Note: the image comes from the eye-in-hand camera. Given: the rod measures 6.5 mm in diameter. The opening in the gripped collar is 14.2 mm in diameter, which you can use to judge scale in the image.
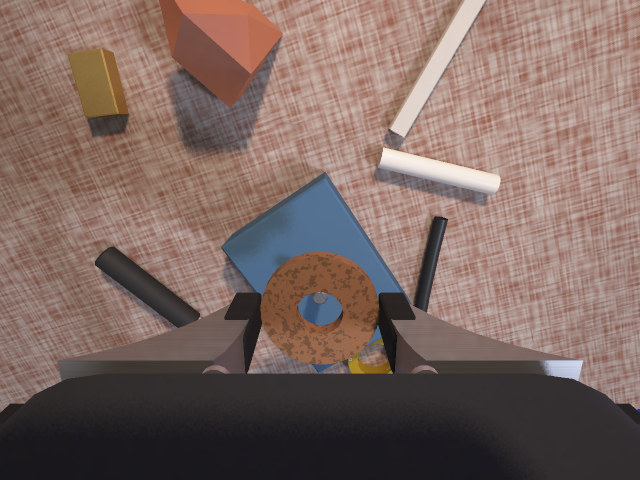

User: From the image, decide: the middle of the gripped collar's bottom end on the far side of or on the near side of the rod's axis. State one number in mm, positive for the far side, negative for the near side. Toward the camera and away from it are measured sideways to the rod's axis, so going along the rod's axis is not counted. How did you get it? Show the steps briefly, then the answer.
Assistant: Leading end at [320, 305], rod at [319, 298]
Gap along the axis ≈ 29.0 mm
Pushed straight on, it lands at [321, 271]
Its miss has a component of 27.1 px to the near side
Scale that way ≈ 2.33 px/mm
Offset = 27.1 / 2.33 = 11.6 mm
Answer: -11.6
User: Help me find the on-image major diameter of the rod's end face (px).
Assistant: 12
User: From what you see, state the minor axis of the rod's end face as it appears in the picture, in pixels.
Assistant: 11
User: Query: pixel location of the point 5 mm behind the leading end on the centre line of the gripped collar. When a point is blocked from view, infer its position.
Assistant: [319, 312]
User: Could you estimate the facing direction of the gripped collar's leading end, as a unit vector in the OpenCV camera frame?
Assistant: [0.04, -0.30, 0.95]
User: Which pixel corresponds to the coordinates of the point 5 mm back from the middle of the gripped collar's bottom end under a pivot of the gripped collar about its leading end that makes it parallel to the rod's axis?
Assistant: [319, 312]
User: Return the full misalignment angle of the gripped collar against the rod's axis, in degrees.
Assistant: 1
